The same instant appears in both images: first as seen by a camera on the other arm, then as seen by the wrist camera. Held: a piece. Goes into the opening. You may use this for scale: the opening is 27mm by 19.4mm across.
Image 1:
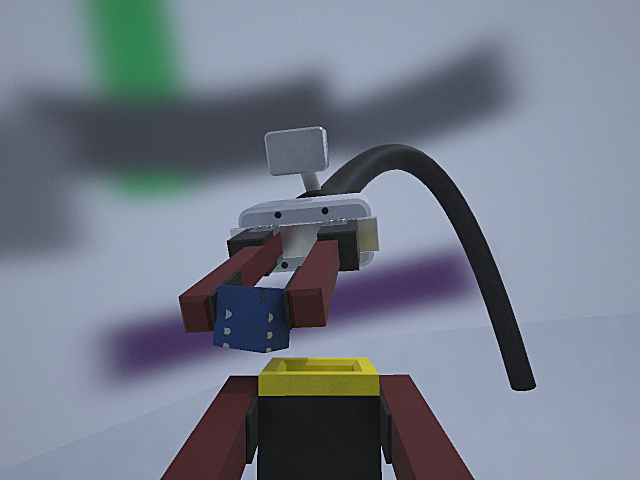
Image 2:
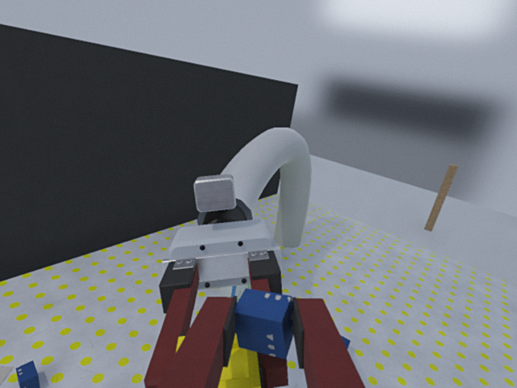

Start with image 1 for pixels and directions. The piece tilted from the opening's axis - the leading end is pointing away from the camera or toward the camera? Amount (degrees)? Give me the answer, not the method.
Away, 0.5°
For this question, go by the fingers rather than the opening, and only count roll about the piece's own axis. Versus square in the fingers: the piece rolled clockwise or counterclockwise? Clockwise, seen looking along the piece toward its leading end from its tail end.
Clockwise
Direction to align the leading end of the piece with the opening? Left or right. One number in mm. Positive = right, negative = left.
+26.1
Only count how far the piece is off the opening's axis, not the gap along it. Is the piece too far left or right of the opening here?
left
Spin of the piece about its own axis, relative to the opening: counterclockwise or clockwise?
Clockwise
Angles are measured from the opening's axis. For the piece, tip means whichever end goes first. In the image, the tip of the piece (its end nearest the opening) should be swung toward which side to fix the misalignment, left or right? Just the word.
right
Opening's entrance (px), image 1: (319, 365)
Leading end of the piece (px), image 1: (251, 347)
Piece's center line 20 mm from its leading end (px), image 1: (255, 294)
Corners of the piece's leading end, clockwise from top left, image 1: (212, 345), (240, 341), (288, 348), (263, 353)
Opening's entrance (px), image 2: (215, 359)
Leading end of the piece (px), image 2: (267, 339)
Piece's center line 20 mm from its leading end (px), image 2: (262, 308)
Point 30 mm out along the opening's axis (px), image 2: (208, 312)
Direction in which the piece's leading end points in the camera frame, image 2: [0.12, 0.92, 0.38]
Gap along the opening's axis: 7.0 mm
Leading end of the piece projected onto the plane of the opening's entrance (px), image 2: (268, 349)
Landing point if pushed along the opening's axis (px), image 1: (250, 366)
